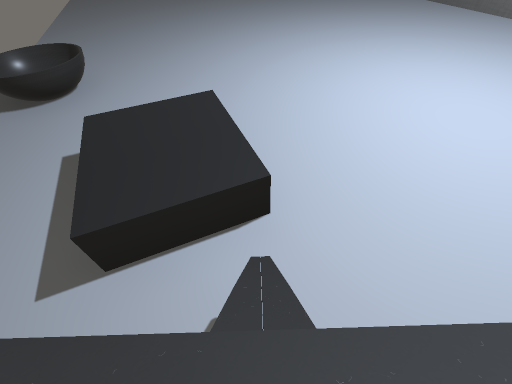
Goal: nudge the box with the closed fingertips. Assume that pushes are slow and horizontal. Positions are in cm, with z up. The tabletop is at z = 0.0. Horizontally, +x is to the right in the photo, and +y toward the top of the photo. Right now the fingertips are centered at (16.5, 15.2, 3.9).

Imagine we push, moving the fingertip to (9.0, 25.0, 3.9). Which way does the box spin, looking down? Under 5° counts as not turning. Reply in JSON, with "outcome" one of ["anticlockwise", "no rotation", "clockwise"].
{"outcome": "no rotation"}
